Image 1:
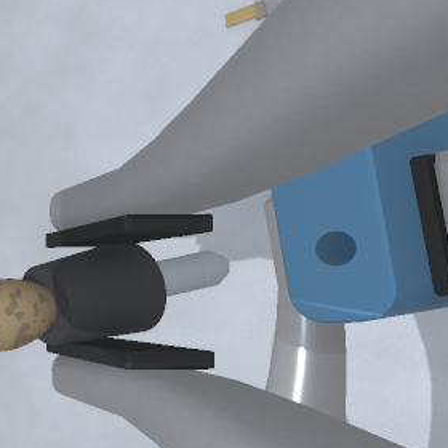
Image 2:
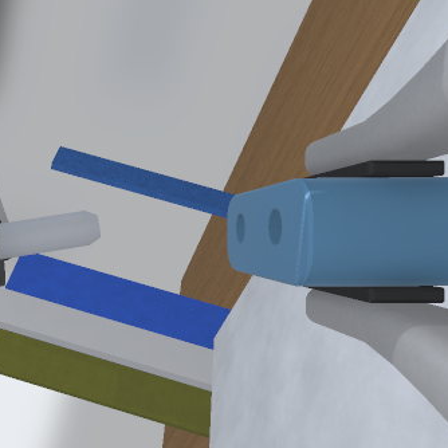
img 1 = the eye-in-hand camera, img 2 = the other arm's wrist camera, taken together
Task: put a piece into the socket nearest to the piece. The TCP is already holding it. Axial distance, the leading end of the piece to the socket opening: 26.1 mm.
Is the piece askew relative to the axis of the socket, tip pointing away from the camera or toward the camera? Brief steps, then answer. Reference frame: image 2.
If it were straight, the piece would be seen about 89° from end-on
It's seen about 84° from end-on
Its tail end leans 89 - 84 = 5° toward the camera, so its tip points away from the camera
Final answer: away
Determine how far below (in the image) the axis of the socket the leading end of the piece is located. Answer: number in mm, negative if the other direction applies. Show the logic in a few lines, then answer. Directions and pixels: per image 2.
Tip at (98, 226), socket at (275, 227)
Gap along the axis ≈ 26.1 mm
Pushed straight in, it lands at (276, 224)
Its miss has a component of 2.2 px up in the image
Scale that way ≈ 6.79 px/mm
Offset = 2.2 / 6.79 = 0.3 mm
Final answer: -0.3
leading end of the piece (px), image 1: (219, 266)
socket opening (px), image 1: (335, 248)
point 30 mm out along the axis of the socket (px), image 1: (196, 263)
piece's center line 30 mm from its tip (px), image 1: (32, 308)
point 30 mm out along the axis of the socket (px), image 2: (72, 228)
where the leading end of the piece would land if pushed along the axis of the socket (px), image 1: (338, 252)
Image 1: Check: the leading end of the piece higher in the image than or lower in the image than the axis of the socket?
lower
